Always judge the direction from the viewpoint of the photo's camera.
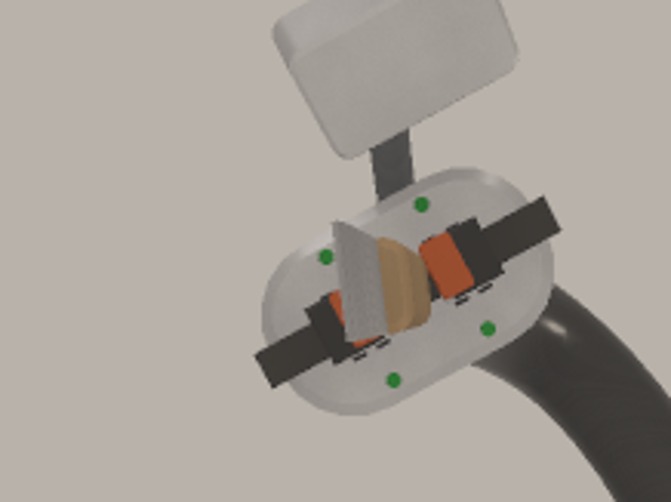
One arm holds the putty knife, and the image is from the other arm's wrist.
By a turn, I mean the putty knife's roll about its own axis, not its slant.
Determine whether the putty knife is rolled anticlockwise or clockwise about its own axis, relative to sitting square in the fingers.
clockwise
